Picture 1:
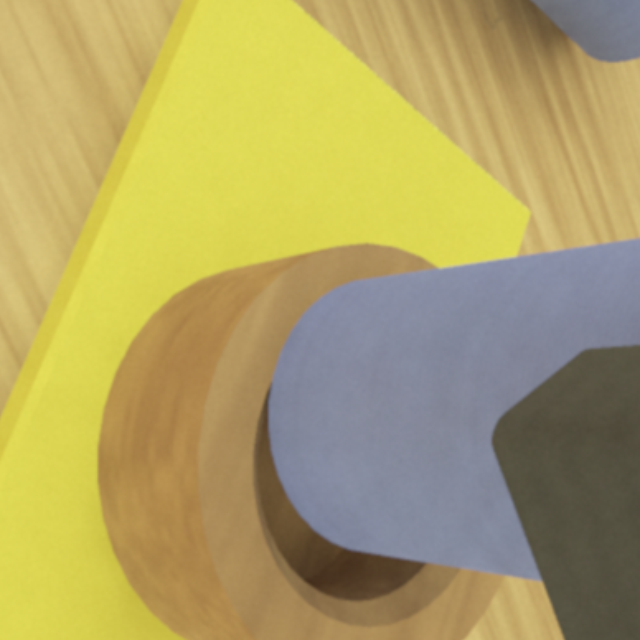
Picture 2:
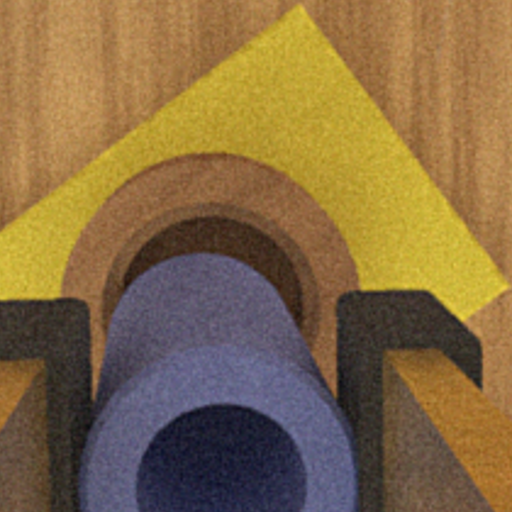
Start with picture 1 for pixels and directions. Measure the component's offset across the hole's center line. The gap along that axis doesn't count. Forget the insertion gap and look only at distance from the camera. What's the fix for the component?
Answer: Move it away from the camera.

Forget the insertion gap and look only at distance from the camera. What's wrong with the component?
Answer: Too close to the camera.

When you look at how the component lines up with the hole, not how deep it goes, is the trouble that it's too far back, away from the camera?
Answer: No

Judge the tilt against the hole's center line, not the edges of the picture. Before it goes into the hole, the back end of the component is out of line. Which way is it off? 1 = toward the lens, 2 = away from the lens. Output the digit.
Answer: 1

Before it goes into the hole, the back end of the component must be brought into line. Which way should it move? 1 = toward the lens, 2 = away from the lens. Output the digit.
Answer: 2

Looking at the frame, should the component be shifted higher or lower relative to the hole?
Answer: Lower

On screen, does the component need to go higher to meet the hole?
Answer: No
